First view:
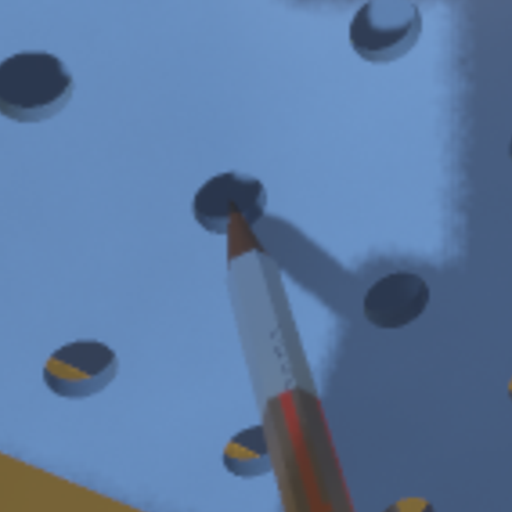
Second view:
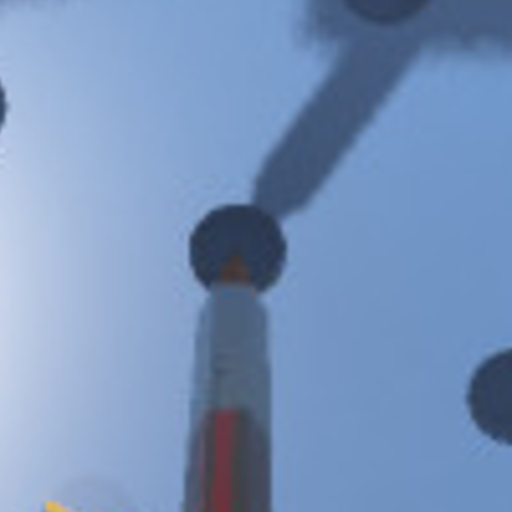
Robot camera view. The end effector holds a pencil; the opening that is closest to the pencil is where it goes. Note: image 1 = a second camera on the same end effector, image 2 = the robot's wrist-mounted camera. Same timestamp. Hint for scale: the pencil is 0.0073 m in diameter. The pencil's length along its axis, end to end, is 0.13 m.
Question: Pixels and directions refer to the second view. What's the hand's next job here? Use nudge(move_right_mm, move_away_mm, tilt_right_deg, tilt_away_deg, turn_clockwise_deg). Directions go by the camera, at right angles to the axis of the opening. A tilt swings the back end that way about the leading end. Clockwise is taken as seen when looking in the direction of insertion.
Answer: nudge(0.3, 0.1, 0, 0, 0)
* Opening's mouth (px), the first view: (230,203)
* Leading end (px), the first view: (231,202)
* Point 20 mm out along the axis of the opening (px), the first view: (254,288)
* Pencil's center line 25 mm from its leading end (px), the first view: (262,311)
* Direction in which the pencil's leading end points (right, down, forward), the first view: [-0.29, -0.41, 0.86]
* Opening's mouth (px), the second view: (237,251)
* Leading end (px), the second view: (234,251)
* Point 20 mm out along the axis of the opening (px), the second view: (234,329)
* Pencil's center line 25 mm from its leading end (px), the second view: (232,351)
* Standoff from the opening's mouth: 0.2 mm
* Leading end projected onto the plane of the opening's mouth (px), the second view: (234,251)
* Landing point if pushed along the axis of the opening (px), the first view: (230,201)
